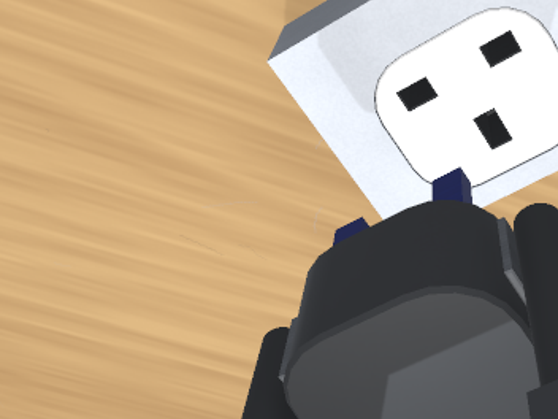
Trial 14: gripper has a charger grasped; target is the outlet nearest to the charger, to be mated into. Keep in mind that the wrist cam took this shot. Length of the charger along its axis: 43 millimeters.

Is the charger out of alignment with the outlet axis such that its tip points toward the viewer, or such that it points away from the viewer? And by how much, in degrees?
toward, 0.1°
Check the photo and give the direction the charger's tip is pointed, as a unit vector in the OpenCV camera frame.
[0.00, -0.50, 0.87]
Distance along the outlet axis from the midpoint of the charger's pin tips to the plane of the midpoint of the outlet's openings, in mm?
38.9 mm
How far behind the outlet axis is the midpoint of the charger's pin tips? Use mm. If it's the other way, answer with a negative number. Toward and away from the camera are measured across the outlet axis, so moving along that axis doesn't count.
11.0
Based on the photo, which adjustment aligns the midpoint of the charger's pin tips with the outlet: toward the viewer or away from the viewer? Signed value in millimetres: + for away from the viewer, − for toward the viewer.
-11.0
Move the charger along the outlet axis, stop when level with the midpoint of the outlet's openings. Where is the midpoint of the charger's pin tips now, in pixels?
(427, 149)
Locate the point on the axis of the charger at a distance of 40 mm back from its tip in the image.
(426, 386)
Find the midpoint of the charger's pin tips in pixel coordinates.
(426, 240)
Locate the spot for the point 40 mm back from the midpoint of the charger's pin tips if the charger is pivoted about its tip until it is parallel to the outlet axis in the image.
(426, 386)
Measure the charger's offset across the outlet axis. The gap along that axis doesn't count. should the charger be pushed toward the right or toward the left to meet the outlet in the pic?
toward the right
